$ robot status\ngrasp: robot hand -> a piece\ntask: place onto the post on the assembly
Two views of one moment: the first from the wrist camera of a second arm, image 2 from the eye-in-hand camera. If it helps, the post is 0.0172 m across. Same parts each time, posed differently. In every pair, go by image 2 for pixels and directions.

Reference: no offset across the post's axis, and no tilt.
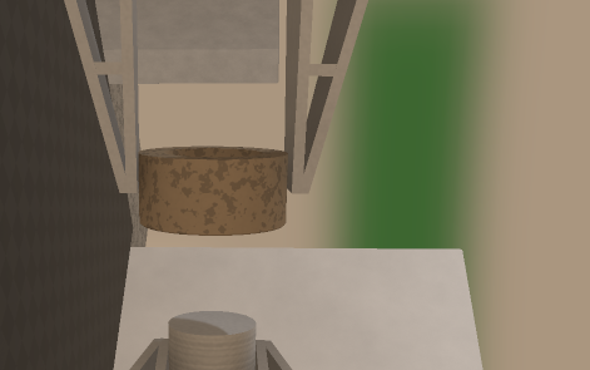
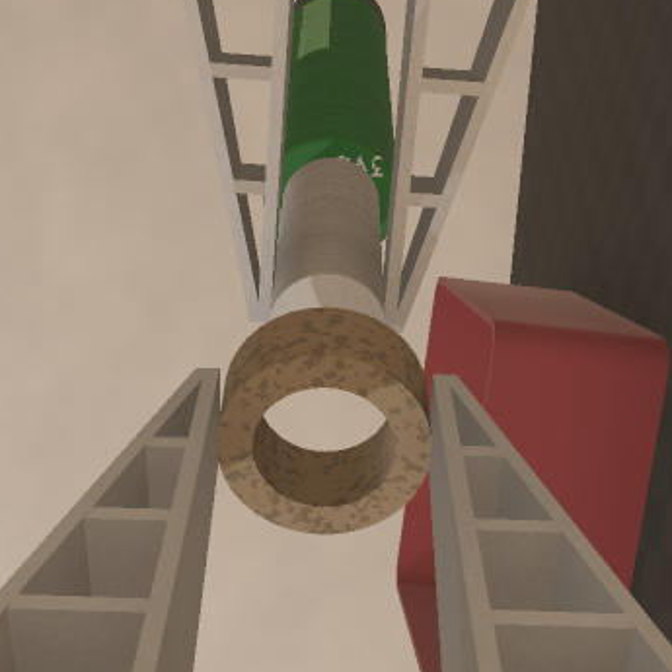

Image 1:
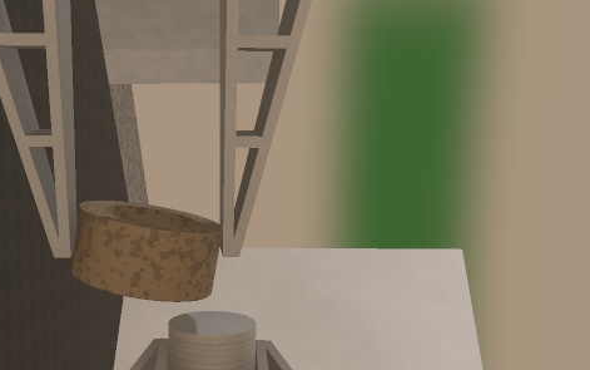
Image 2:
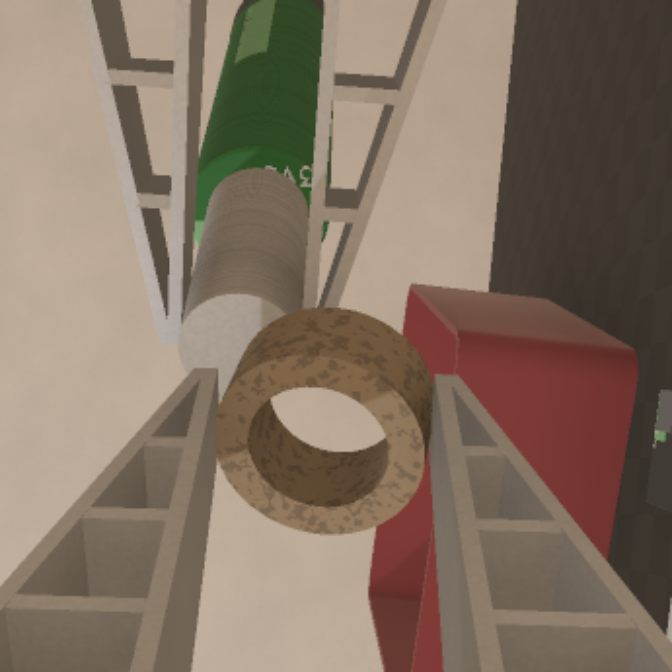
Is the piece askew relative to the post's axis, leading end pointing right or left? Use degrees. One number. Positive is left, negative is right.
-9
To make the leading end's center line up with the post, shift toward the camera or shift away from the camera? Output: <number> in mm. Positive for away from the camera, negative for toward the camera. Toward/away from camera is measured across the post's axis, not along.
-1.8
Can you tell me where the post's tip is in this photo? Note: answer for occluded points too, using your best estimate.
(239, 348)
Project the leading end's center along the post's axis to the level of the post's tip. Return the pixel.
(335, 367)
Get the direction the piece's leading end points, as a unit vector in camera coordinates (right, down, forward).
[0.20, -0.52, 0.83]

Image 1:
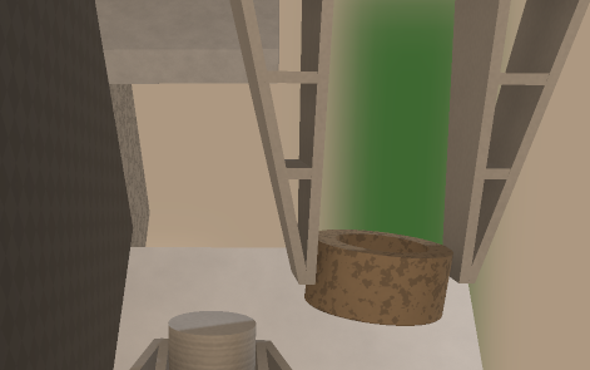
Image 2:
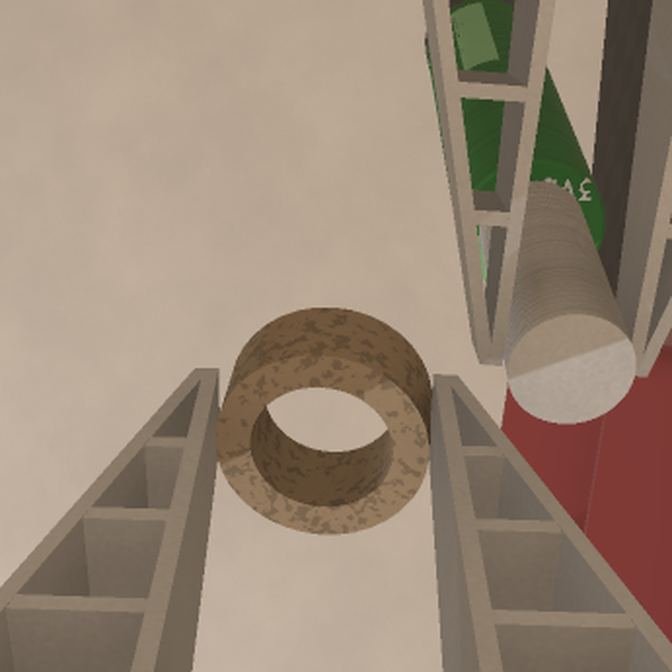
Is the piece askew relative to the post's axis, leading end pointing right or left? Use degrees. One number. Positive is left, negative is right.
-5
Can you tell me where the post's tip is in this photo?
(571, 370)
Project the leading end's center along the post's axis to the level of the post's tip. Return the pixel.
(331, 387)
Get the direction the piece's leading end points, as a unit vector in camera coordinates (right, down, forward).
[0.12, -0.53, 0.84]

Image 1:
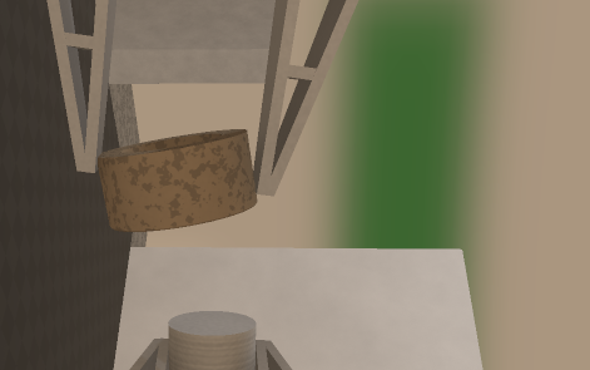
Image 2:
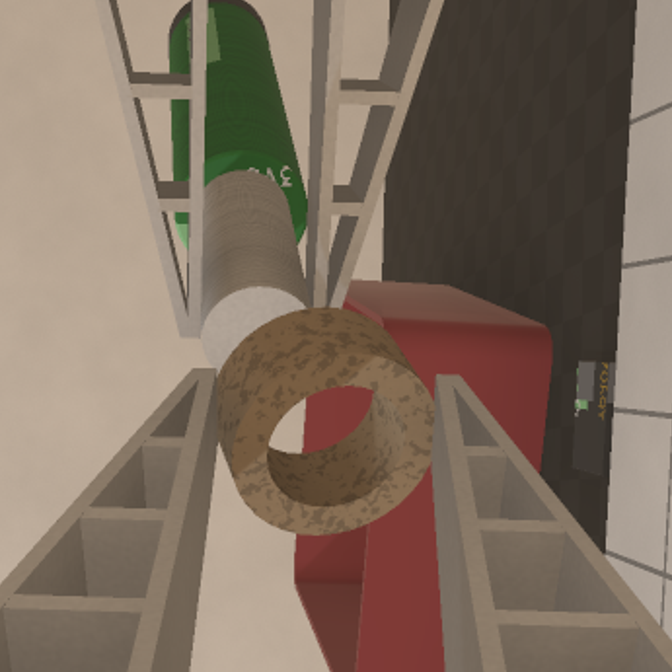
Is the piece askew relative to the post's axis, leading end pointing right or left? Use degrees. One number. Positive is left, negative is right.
10
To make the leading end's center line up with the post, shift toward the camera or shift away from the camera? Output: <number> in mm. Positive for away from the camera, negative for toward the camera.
1.9
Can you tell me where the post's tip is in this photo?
(258, 337)
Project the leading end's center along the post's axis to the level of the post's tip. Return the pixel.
(295, 320)
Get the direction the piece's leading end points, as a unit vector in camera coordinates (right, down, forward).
[-0.25, -0.51, 0.82]

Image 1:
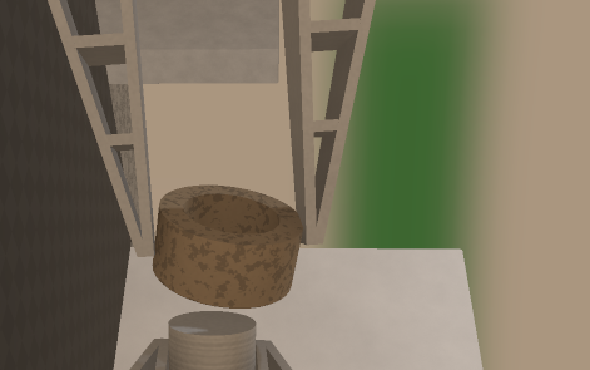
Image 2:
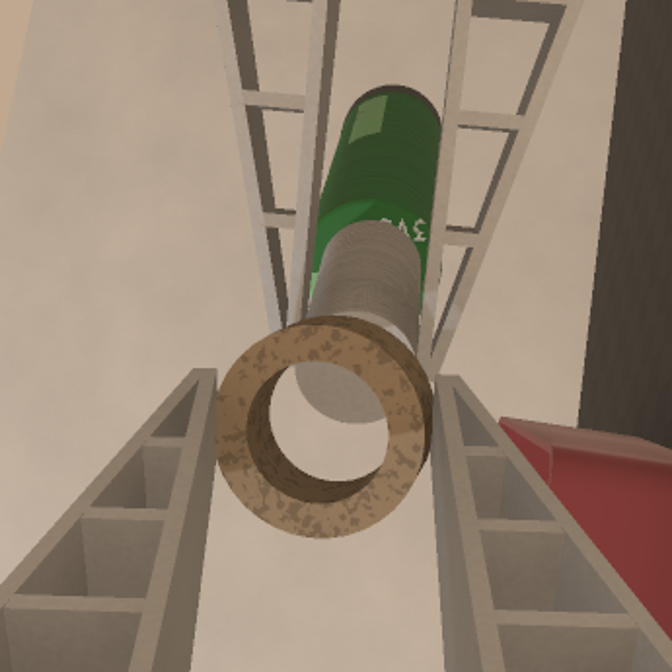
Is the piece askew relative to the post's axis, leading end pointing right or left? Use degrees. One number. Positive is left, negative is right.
-9
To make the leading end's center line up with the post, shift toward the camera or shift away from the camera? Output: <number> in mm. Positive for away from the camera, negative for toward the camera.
-3.6
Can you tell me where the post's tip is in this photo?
(355, 368)
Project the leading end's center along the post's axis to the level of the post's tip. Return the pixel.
(339, 389)
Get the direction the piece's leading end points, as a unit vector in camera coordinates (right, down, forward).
[0.22, -0.16, 0.96]
